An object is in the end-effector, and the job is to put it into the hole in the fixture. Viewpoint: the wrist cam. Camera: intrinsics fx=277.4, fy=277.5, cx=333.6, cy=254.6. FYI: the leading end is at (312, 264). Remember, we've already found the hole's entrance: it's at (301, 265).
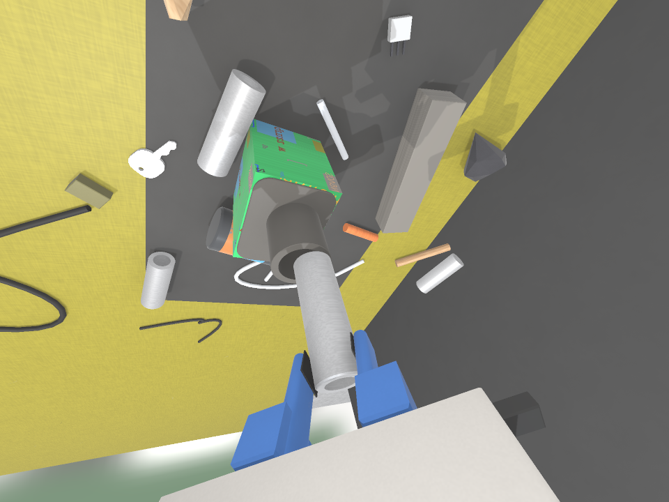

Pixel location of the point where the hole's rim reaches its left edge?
(278, 270)
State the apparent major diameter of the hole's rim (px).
47
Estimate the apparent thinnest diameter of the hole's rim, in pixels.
30
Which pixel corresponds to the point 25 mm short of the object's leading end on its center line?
(319, 294)
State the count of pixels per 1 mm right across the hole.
1.5
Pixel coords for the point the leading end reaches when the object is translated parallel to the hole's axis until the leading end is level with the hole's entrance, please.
(312, 263)
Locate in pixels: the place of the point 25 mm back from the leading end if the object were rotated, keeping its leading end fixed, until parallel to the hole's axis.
(319, 294)
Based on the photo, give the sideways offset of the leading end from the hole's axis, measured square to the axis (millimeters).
7.3
